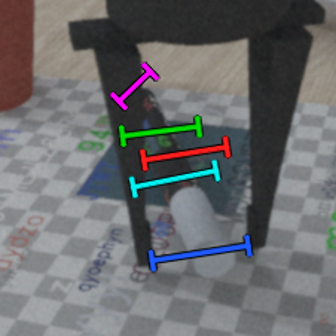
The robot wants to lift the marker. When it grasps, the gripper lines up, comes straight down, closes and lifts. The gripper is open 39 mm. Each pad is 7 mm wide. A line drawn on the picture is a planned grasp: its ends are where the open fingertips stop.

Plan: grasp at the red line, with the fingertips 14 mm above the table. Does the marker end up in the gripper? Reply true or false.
false
